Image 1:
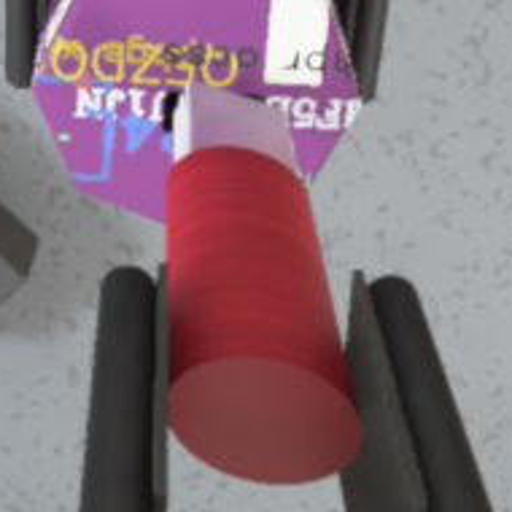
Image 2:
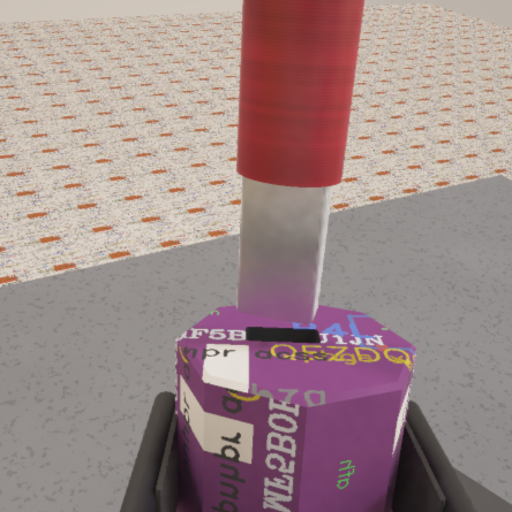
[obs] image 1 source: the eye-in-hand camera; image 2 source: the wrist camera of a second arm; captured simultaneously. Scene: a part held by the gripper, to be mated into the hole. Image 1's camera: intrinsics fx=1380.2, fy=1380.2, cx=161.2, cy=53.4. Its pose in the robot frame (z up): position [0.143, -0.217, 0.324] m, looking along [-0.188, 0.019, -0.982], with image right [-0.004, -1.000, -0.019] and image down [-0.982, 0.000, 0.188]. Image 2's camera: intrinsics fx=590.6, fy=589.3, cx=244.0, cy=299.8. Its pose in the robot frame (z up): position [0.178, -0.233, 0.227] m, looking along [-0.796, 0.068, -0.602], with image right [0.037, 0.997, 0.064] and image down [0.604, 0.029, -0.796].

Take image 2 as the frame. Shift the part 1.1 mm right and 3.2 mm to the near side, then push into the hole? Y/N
No. That move goes the wrong way. Tilt the part's rear end 8° to the far side, pivoting on its tip. Twist it 16° counterclockwise, as seen from its rear end. Shift the part 1.1 mm right and 3.2 mm to the far side. Then guide it straight in.

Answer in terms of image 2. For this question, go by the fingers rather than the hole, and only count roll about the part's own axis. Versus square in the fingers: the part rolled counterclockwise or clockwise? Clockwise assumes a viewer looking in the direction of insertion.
clockwise
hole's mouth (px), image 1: (214, 114)
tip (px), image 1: (229, 115)
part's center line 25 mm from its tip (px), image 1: (240, 210)
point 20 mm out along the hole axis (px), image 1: (219, 209)
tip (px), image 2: (277, 310)
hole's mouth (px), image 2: (282, 334)
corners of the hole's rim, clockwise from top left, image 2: (245, 326), (317, 329), (321, 343), (245, 340)
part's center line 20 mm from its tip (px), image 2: (287, 185)
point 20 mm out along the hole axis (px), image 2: (290, 214)
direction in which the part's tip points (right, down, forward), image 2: [-0.04, 0.87, 0.48]
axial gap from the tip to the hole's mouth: 5.5 mm
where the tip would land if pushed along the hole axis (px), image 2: (275, 342)
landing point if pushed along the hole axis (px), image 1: (227, 92)

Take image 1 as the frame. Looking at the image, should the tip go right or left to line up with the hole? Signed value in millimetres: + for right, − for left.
-1.7

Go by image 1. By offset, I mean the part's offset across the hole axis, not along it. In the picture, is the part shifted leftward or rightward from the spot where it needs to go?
It's shifted rightward.
